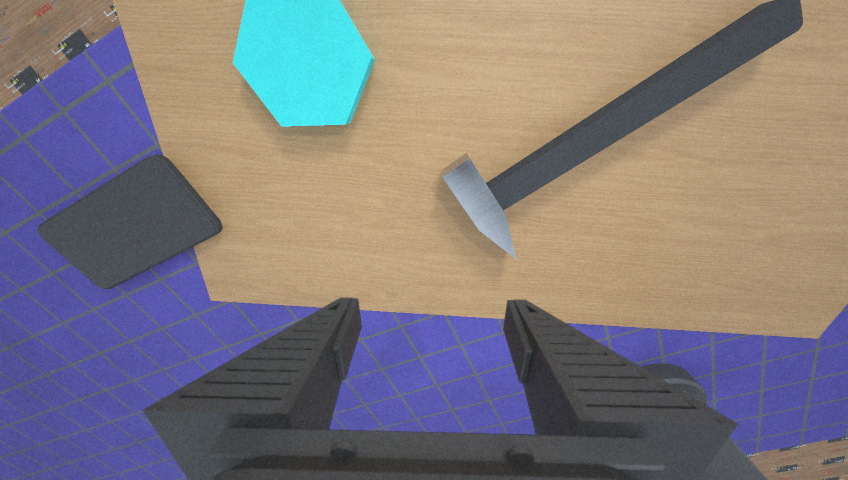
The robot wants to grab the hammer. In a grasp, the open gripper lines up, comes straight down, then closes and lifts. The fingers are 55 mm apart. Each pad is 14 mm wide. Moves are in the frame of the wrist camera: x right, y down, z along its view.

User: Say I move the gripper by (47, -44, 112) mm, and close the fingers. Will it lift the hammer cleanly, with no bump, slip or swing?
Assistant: Yes.
